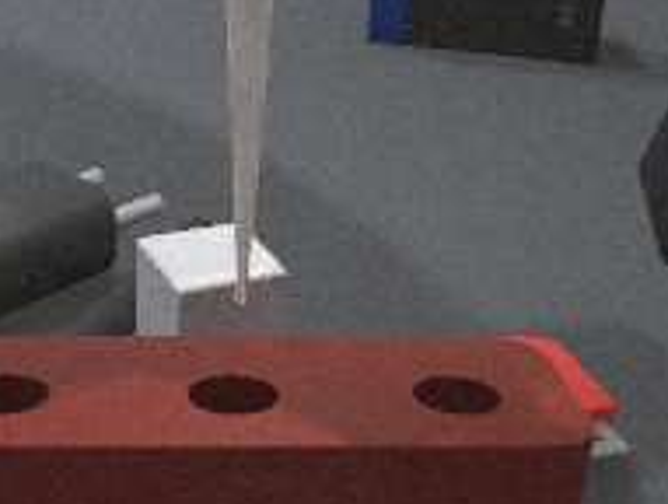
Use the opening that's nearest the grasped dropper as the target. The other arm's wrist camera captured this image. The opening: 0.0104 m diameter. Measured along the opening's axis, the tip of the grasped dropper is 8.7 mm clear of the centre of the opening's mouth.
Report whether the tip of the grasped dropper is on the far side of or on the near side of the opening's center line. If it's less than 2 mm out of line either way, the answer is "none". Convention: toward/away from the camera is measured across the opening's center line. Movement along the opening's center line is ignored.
Far side
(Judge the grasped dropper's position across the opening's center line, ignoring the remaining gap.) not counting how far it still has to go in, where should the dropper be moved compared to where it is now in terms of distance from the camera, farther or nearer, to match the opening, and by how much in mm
nearer, 5.9 mm
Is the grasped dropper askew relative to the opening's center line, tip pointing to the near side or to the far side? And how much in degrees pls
Far side, 0.2°
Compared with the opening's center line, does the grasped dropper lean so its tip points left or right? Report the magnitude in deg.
Right, 0.2°
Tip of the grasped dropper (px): (241, 302)
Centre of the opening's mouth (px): (233, 394)
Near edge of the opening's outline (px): (232, 414)
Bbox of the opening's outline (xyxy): [187, 375, 279, 414]
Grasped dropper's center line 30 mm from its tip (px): (248, 38)
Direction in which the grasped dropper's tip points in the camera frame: [-0.01, 0.90, 0.43]
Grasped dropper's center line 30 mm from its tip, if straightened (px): (249, 38)
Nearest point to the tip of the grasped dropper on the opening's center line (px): (235, 321)
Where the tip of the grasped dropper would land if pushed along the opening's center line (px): (239, 372)
